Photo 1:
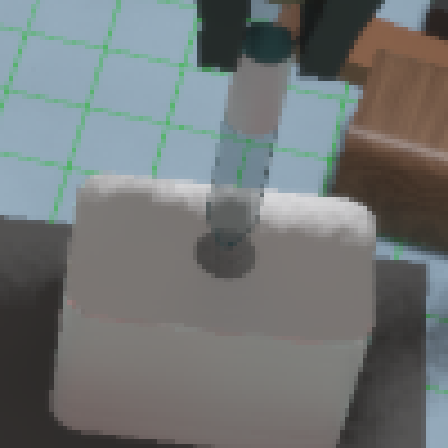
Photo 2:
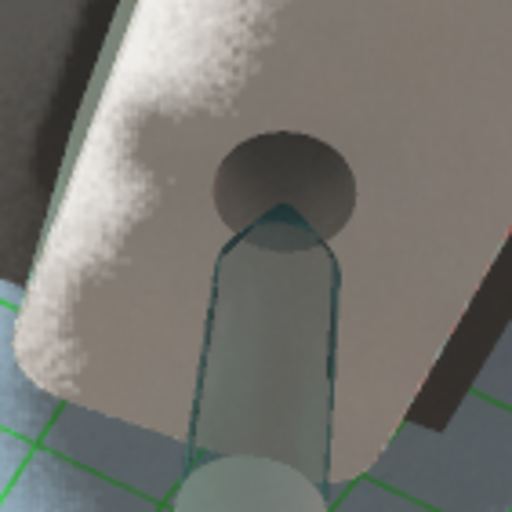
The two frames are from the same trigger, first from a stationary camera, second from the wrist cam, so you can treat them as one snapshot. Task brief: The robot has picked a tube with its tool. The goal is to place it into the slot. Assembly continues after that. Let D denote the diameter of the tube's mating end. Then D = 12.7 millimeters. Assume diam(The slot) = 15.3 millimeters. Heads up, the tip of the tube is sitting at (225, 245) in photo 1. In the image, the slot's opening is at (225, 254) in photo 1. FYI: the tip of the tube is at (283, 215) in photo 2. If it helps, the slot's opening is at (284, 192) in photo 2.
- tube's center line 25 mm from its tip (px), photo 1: (239, 179)
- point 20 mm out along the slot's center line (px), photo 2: (273, 298)
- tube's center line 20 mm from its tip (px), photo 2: (271, 325)
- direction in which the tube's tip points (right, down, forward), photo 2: [0.22, -0.56, 0.80]
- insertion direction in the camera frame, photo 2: [0.21, -0.56, 0.80]
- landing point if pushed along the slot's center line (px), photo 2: (285, 197)
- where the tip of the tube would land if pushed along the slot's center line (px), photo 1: (223, 254)
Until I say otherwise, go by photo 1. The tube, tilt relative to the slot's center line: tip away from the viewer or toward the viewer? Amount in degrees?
0 degrees
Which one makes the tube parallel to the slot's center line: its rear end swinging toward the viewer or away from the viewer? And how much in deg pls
0 degrees
